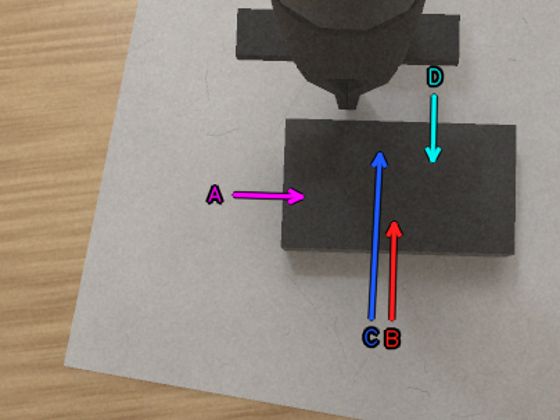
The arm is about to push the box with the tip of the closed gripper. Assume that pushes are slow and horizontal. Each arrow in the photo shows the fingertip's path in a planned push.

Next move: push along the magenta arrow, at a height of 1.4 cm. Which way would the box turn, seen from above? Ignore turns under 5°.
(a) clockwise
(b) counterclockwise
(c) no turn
c
